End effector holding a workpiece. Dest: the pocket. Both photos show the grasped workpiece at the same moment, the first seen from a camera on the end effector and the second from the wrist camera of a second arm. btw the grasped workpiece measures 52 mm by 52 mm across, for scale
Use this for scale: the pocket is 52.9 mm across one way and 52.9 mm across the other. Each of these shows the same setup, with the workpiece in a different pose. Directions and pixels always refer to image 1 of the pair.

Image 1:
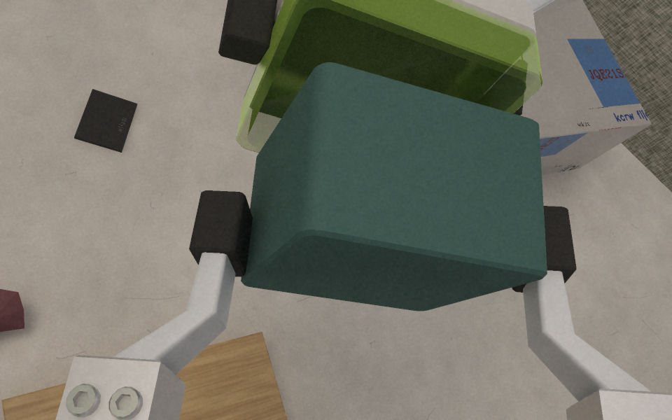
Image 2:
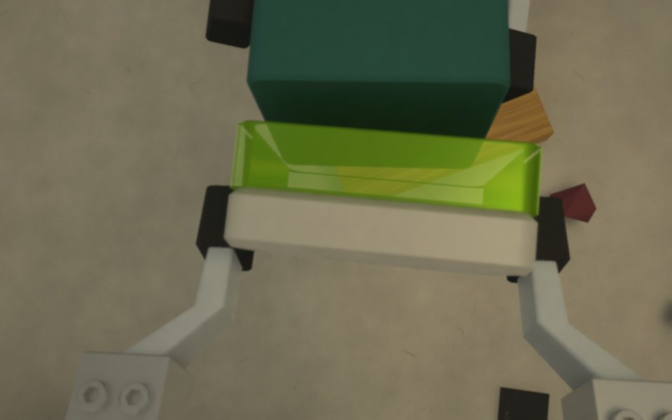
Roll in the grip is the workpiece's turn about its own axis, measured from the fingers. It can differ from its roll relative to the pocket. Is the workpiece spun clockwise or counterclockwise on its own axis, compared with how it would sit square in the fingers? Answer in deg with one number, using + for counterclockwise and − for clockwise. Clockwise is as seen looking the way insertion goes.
-23.7

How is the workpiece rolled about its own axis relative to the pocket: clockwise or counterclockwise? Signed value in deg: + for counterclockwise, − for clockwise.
-0.2

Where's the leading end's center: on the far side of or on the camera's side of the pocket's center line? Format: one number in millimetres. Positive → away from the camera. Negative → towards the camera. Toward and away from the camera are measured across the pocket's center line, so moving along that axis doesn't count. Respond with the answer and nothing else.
1.0

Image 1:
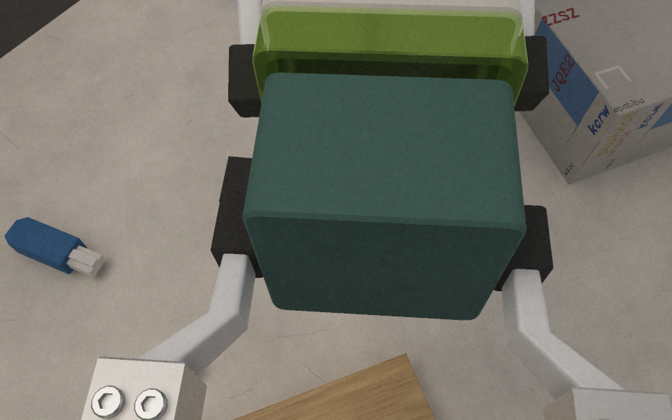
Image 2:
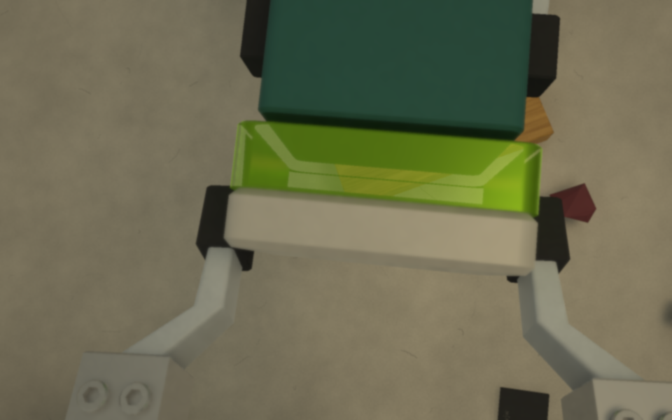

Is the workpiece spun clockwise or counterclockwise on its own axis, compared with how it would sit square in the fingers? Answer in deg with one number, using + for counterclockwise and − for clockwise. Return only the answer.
0.0

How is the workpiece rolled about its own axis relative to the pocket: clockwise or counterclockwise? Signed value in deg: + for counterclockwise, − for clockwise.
0.0

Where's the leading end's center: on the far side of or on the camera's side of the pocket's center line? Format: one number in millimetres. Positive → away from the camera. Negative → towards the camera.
0.0

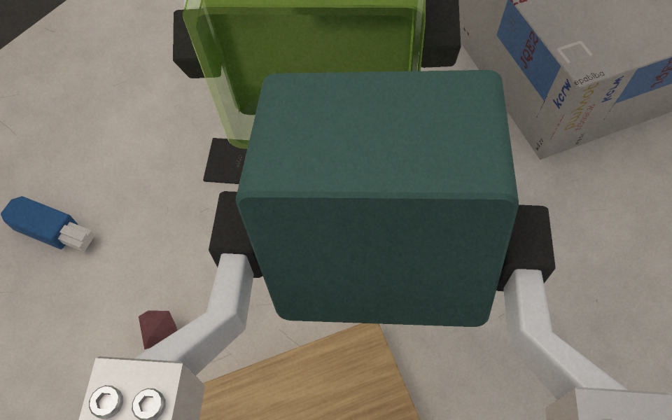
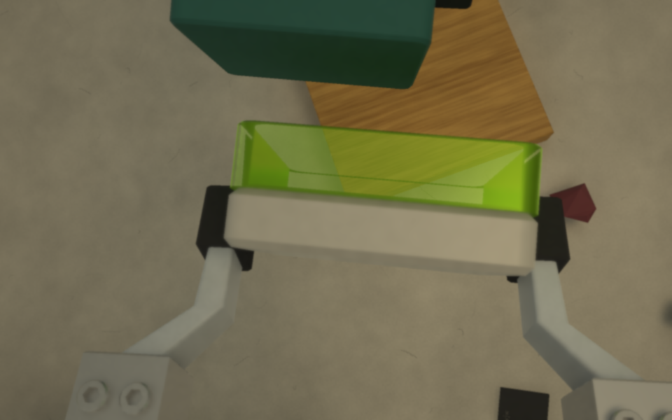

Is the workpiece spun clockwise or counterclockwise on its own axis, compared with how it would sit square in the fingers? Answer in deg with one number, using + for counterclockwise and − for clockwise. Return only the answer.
4.0

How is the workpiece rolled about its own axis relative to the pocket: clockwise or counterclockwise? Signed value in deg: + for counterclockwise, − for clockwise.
2.4

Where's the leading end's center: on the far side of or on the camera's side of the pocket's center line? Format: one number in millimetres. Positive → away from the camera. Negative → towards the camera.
-4.2

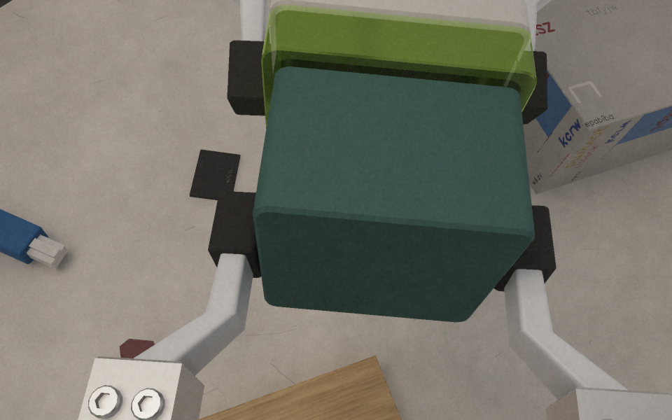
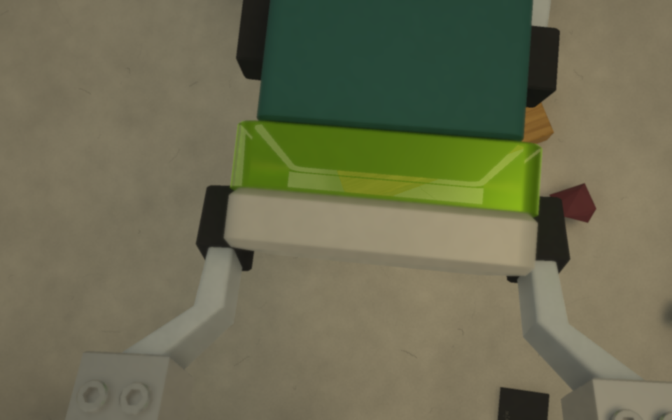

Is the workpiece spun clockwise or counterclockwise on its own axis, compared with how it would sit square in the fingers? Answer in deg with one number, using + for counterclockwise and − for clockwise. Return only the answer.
-5.1

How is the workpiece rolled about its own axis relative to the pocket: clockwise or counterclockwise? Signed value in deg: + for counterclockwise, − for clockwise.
0.0

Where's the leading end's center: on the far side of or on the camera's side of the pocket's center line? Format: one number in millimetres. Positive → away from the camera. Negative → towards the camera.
-0.2

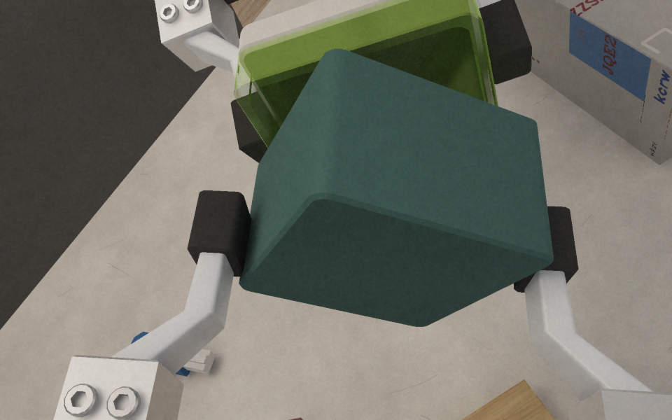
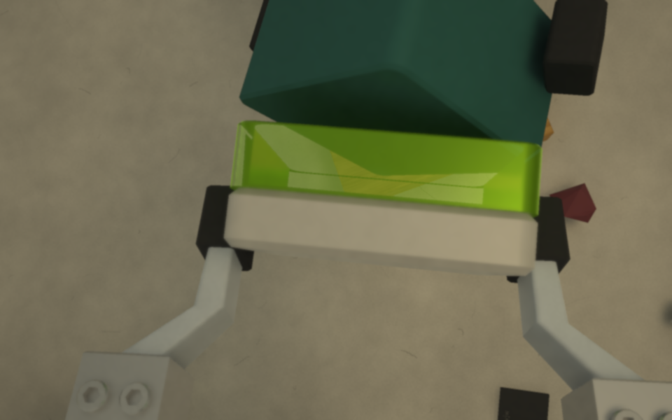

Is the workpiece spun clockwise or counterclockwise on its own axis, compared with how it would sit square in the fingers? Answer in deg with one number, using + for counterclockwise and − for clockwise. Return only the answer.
-25.1

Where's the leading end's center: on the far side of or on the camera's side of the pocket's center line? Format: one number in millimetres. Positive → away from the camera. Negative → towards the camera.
-2.4

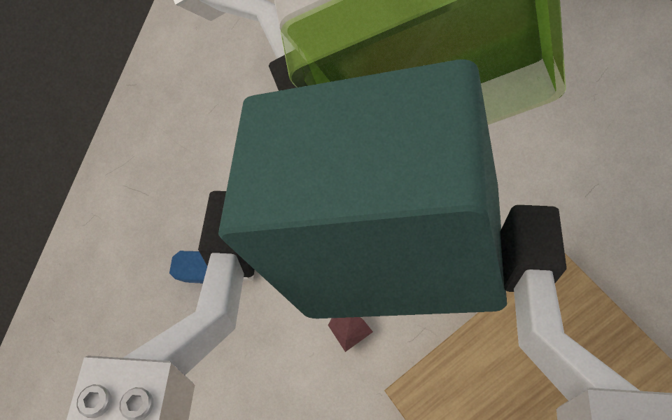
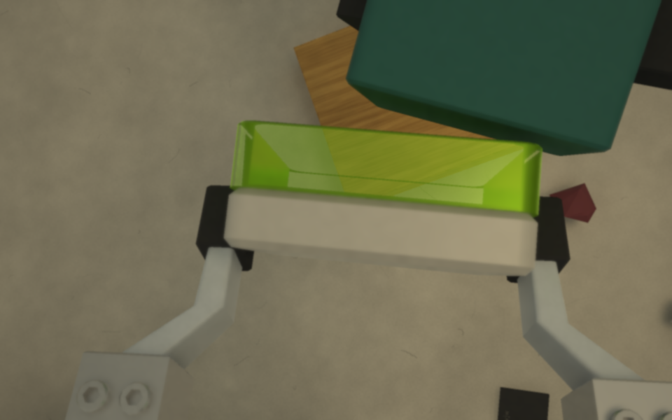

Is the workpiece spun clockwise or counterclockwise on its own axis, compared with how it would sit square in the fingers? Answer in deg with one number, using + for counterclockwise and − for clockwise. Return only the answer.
16.8

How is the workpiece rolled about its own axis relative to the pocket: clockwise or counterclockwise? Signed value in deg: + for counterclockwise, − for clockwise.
-4.8

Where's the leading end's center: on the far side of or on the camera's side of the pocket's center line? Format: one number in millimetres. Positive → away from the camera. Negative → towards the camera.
1.9
